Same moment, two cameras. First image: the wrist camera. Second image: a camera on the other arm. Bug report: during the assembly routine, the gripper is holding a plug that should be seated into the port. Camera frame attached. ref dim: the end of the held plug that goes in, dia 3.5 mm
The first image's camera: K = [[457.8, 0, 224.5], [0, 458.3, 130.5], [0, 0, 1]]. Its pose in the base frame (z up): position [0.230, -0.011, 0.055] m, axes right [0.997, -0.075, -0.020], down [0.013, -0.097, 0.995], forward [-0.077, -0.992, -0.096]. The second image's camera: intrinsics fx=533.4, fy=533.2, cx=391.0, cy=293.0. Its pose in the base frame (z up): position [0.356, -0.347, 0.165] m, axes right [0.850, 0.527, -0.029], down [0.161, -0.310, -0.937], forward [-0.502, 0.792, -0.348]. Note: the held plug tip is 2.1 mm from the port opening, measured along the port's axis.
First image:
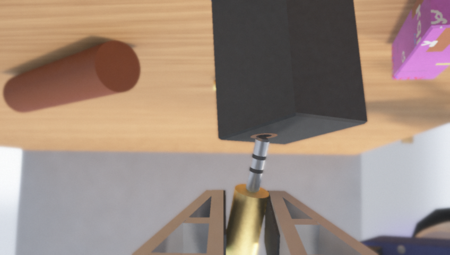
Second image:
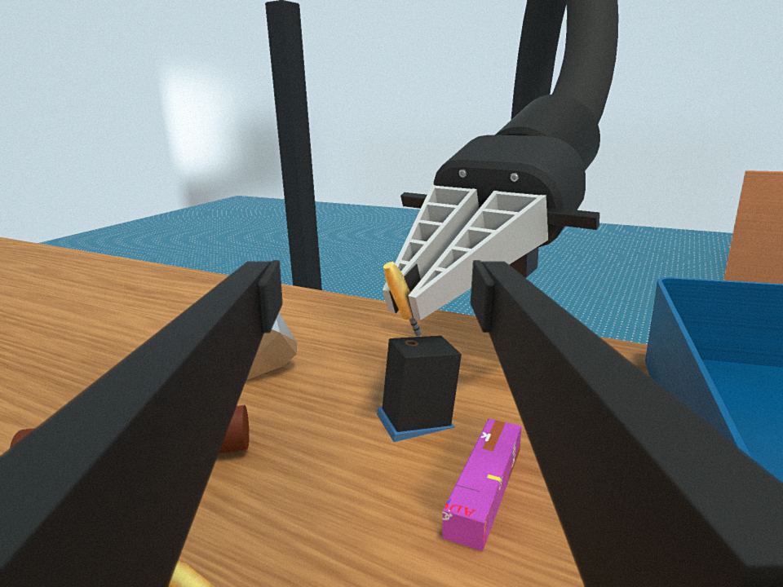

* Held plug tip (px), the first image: (263, 137)
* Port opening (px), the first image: (263, 135)
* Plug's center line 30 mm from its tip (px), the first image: (240, 247)
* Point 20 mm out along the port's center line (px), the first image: (269, 213)
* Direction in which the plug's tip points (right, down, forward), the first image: [0.18, -0.95, -0.25]
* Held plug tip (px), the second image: (419, 334)
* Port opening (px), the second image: (411, 343)
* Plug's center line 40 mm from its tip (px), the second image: (392, 272)
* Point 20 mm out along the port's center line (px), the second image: (415, 306)
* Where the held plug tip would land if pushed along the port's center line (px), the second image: (418, 338)
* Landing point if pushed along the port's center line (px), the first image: (262, 129)
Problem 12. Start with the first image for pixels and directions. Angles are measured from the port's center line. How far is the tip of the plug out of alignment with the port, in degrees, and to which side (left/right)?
15 degrees, right
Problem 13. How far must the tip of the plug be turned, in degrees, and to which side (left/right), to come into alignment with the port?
15 degrees, left
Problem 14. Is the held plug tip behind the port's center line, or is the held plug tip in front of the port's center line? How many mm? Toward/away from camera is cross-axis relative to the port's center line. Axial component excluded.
In front, 8.3 mm
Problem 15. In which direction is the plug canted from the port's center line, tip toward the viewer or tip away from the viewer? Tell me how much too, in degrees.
Toward, 25°
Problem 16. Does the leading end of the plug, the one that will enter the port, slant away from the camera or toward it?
toward
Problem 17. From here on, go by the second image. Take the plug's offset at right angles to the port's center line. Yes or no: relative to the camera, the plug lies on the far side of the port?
Yes
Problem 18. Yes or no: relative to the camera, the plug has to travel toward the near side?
Yes
